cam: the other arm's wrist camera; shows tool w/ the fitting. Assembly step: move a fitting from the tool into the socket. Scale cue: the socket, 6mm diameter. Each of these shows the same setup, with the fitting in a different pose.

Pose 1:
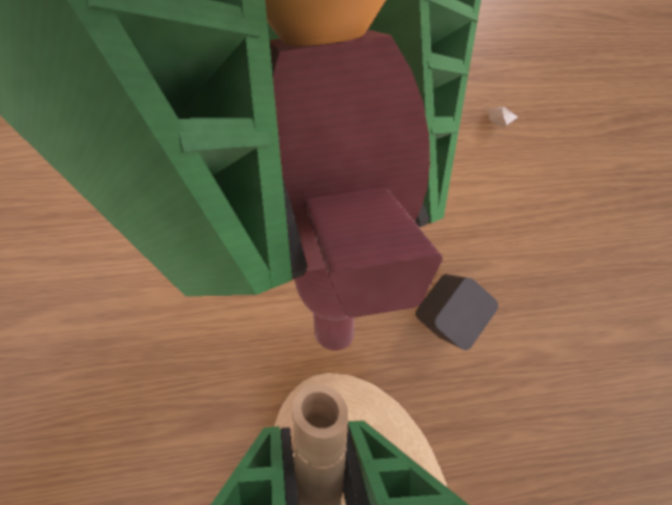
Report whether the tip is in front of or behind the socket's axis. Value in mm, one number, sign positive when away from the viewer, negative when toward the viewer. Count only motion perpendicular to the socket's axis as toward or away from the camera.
-1.0

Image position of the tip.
[333, 333]

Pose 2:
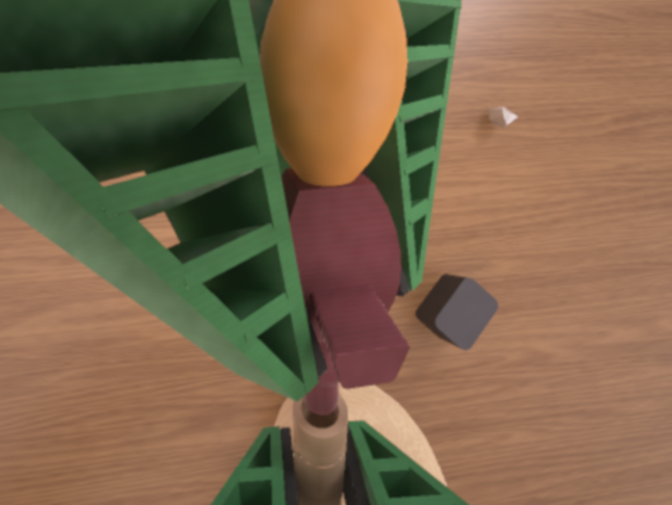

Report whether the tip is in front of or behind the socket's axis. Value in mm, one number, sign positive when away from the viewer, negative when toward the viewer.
-0.2

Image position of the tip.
[320, 399]

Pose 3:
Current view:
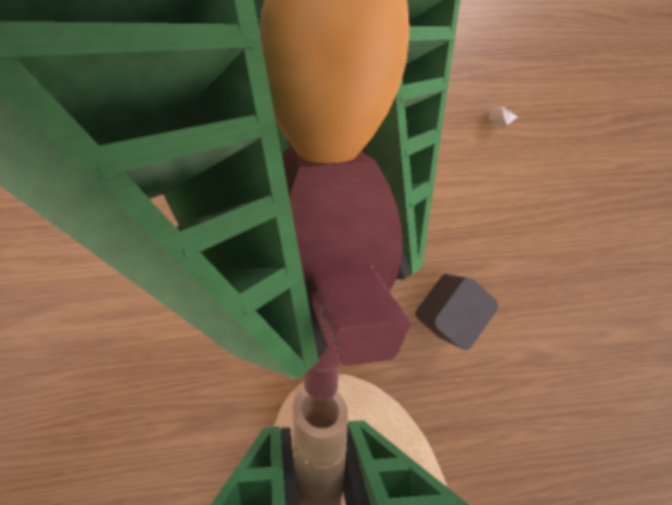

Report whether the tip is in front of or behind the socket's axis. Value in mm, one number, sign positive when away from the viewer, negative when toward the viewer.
0.4

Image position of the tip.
[320, 385]

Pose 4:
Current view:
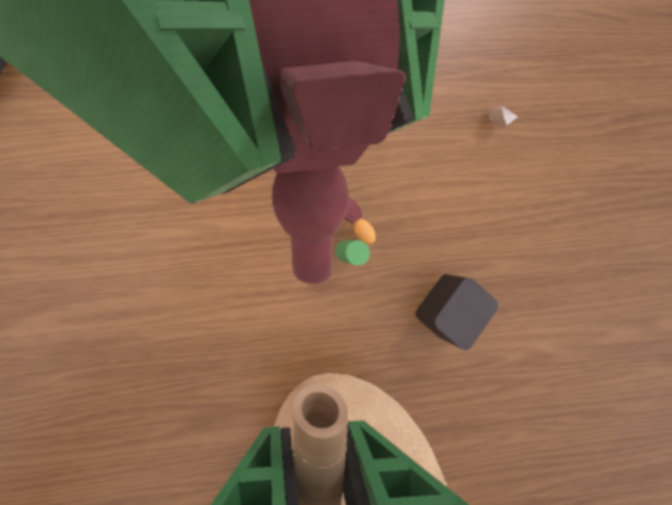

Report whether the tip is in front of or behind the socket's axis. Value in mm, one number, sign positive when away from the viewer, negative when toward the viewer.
0.8

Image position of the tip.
[312, 271]

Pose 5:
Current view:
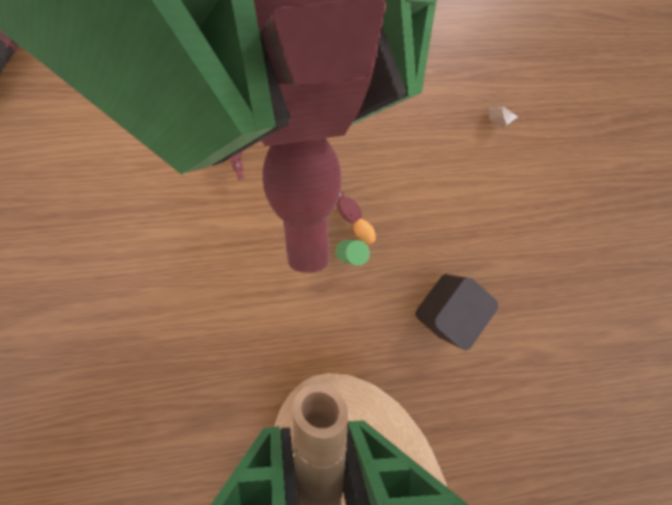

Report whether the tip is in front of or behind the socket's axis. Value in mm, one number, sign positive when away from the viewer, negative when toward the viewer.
-0.8

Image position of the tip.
[308, 261]

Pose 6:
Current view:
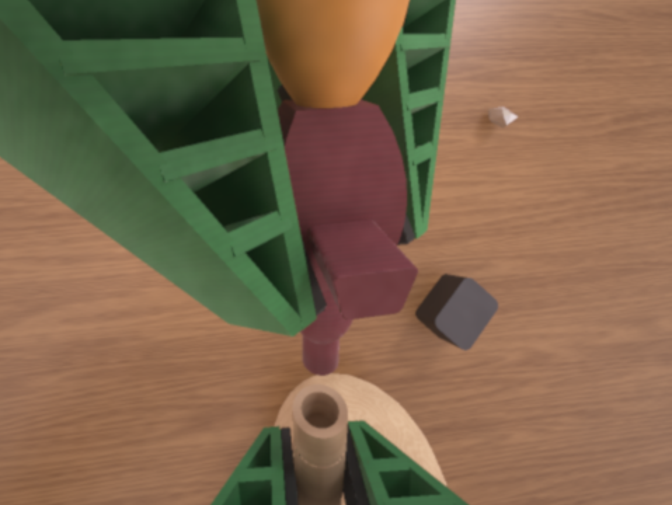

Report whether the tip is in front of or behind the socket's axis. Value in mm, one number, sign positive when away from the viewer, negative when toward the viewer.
0.0

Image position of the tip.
[320, 360]

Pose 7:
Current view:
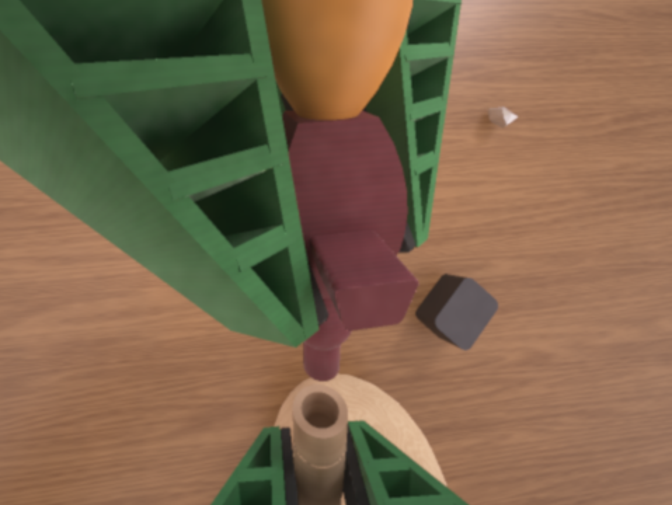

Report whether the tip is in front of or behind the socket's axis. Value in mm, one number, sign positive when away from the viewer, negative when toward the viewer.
0.0

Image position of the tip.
[321, 366]

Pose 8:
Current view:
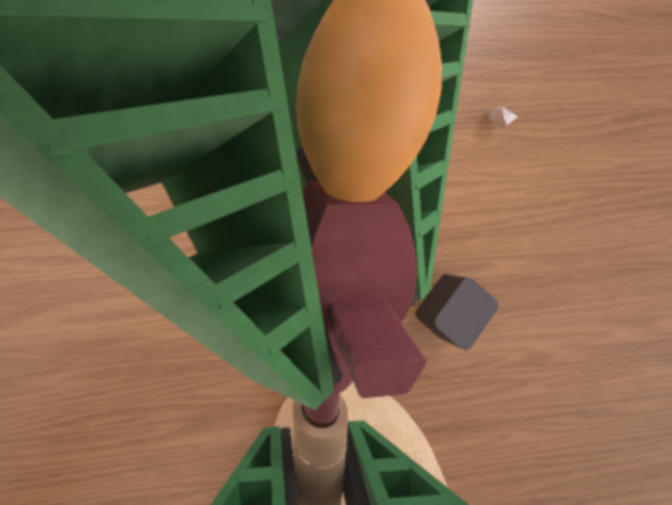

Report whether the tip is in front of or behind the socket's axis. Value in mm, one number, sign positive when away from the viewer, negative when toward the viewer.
0.0

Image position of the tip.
[320, 407]
